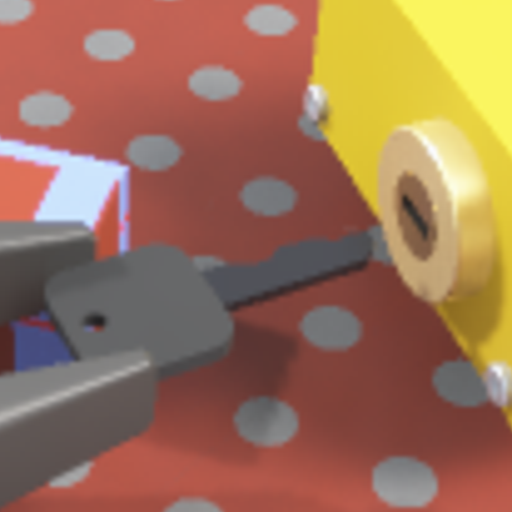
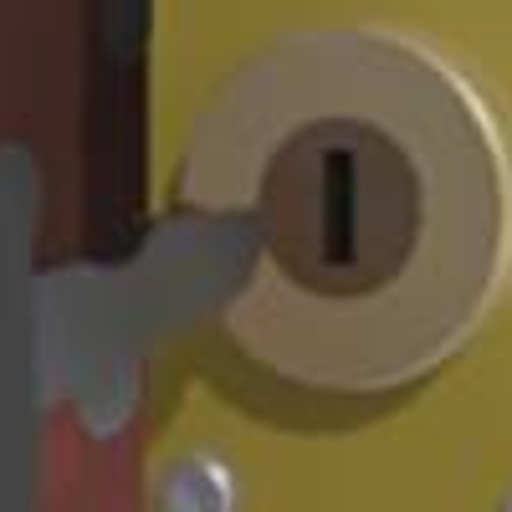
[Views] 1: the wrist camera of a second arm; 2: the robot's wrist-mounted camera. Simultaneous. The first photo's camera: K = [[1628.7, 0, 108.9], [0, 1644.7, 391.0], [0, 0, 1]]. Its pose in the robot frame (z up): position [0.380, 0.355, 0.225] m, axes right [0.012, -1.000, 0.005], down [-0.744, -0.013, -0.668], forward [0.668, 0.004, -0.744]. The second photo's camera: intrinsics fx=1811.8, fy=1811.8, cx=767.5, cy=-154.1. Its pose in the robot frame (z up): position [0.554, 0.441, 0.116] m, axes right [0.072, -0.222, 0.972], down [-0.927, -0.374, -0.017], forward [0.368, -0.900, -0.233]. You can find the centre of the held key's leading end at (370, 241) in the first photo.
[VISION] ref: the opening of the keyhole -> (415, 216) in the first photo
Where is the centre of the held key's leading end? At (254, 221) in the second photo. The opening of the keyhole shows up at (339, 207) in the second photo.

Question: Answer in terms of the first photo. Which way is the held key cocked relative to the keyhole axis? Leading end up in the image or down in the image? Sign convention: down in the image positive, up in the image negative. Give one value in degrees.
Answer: -4
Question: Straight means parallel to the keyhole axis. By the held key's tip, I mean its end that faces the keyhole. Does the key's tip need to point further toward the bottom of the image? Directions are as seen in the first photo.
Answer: Yes
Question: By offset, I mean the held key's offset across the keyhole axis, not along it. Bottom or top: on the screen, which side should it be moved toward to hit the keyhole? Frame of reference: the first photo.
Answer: top
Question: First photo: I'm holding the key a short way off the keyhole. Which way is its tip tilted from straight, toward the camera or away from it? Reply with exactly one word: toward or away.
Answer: away
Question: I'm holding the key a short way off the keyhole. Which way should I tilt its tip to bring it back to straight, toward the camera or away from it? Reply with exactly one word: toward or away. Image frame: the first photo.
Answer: toward
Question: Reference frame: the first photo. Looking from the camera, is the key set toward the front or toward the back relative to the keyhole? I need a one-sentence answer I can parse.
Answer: It is set toward the back.
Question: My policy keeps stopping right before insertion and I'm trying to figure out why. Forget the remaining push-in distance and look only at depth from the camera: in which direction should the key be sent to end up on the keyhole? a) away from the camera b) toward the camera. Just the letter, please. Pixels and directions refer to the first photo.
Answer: b
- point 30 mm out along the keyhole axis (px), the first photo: (242, 256)
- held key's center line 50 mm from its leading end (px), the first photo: (88, 331)
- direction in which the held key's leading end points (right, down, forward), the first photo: [0.91, -0.30, 0.29]
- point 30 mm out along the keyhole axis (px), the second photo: (121, 273)
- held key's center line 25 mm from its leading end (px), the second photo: (55, 323)
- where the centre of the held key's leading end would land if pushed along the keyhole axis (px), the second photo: (302, 207)
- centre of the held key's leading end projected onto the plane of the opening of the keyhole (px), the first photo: (412, 231)
